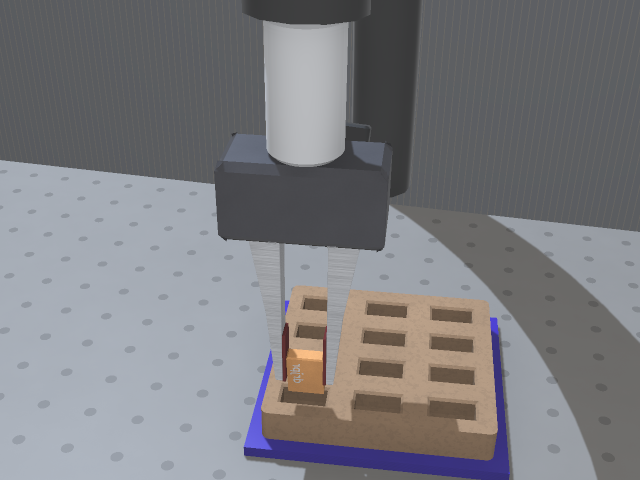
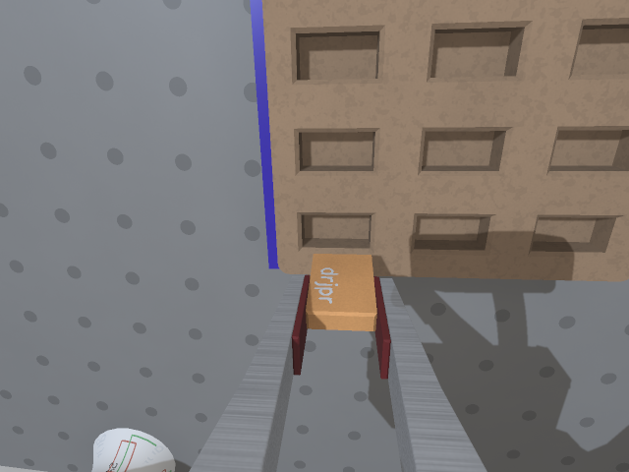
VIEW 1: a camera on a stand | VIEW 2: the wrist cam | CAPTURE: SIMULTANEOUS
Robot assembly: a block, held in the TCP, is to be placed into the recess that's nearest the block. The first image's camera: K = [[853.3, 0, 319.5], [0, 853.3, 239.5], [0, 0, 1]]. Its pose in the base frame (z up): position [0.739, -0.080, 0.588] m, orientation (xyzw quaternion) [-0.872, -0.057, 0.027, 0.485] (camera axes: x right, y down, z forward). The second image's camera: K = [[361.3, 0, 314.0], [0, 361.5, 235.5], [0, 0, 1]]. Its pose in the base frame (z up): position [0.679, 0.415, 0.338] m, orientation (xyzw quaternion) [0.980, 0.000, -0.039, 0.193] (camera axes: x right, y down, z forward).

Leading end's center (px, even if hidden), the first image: (307, 388)
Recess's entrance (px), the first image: (304, 394)
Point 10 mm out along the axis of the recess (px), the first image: (304, 383)
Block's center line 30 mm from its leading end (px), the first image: (305, 359)
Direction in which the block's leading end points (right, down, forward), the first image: [0.02, 0.74, 0.67]
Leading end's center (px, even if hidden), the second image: (342, 261)
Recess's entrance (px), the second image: (335, 233)
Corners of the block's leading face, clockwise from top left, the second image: (315, 254), (369, 255), (368, 268), (316, 267)
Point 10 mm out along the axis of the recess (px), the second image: (335, 242)
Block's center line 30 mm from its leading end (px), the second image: (341, 312)
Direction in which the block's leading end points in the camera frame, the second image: [0.08, -0.54, 0.84]
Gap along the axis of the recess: 12.9 mm
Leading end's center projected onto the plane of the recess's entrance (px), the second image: (342, 248)
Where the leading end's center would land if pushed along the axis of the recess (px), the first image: (306, 402)
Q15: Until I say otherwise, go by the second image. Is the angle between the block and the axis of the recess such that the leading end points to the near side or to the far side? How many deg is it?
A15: Near side, 11°
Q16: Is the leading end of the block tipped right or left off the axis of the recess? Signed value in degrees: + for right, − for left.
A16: 0
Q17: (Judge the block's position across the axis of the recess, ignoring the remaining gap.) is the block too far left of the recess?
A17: no
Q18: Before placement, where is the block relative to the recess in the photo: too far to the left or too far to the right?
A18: It's too far to the right.
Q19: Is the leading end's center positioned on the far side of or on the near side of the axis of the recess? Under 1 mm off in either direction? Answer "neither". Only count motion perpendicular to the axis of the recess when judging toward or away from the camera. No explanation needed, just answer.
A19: Far side
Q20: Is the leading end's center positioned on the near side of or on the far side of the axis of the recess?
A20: Far side
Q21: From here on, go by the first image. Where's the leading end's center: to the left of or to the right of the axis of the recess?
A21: Right
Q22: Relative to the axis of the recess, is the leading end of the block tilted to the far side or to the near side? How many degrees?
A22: Far side, 10°
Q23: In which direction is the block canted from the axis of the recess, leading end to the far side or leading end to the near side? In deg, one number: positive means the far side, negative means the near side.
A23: +10
